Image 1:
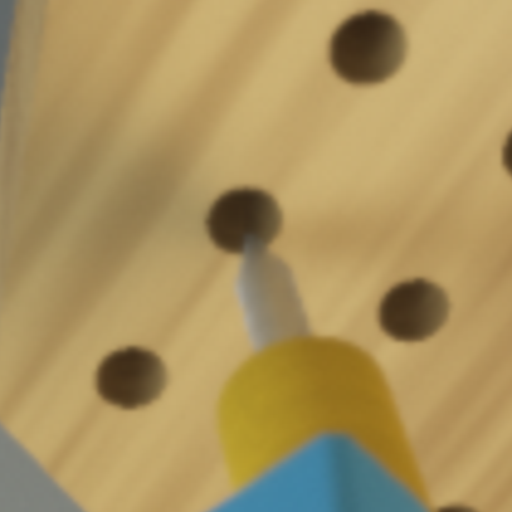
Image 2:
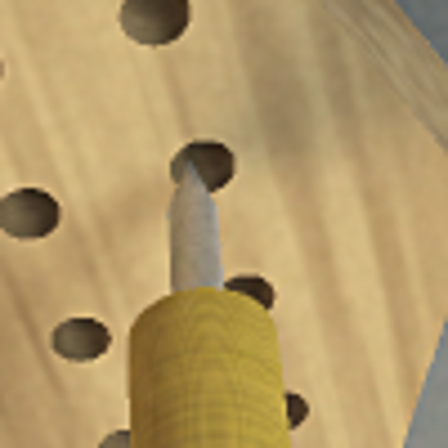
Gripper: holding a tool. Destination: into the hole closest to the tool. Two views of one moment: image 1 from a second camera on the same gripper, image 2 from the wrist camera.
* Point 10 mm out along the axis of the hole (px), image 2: (213, 241)
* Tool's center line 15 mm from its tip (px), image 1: (284, 347)
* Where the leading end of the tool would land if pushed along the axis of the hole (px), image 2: (188, 163)
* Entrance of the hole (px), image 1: (244, 221)

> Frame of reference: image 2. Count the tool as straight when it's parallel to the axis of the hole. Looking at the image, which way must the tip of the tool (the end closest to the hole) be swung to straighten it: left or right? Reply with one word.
left
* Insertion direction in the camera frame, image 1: [-0.13, -0.62, 0.77]
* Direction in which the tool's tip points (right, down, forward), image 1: [-0.15, -0.63, 0.76]
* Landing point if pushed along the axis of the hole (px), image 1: (250, 235)
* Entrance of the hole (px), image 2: (203, 167)
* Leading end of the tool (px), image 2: (188, 164)

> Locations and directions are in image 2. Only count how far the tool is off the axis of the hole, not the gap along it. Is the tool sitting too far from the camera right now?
No
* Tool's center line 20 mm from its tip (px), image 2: (200, 321)
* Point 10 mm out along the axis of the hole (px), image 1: (262, 290)
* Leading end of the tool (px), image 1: (251, 236)

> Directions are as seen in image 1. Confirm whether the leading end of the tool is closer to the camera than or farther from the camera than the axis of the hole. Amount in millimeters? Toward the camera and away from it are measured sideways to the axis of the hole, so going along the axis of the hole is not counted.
1.4 mm farther

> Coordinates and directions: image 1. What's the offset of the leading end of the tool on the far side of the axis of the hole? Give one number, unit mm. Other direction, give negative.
1.4
